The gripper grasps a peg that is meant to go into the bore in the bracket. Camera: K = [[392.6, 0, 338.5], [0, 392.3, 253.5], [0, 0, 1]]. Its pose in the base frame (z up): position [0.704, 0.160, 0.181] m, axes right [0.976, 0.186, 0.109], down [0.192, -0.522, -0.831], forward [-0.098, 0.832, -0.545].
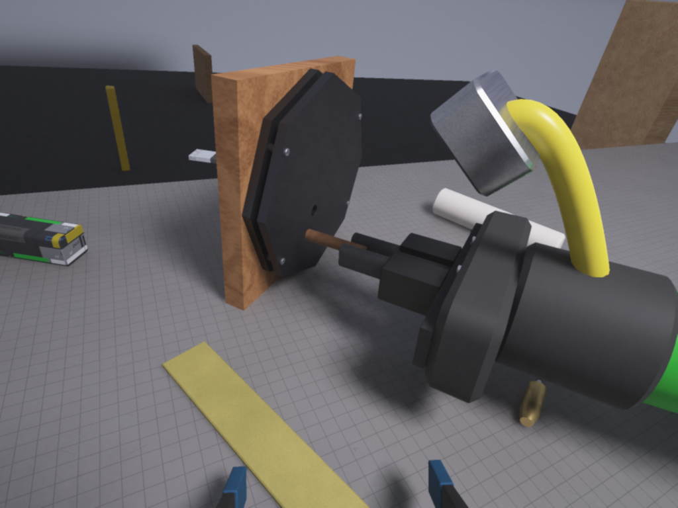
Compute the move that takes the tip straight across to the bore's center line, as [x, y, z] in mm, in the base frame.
[6.3, 24.7, 3.7]

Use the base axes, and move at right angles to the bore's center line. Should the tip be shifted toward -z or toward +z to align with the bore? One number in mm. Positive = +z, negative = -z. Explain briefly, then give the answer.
Move toward the bottom of the picture ≈ -16.5 mm, along [-0.13, -0.51, -0.85]
Move away from the viewer ≈ 19.8 mm, along [0.21, 0.83, -0.52]
z: -16.5 × -0.85 + 19.8 × -0.52 = 3.7 mm
Answer: 3.7

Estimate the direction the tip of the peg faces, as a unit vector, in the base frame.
[-0.95, 0.30, -0.06]

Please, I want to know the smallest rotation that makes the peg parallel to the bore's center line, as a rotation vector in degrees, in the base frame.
[1, 3, 3]

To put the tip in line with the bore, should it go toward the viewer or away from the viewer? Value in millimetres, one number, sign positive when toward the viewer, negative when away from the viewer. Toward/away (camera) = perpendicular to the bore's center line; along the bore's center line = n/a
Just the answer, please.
-19.8
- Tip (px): (306, 234)
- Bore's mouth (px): (314, 210)
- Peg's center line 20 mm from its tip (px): (333, 242)
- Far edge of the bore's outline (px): (316, 211)
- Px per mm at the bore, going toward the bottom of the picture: 1.4
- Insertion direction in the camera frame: [-0.90, -0.32, 0.30]
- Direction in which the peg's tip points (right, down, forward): [-0.88, -0.29, 0.38]
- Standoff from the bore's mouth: 8.5 mm
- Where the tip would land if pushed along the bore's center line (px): (295, 230)
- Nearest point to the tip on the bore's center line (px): (325, 214)
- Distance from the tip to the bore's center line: 25.8 mm
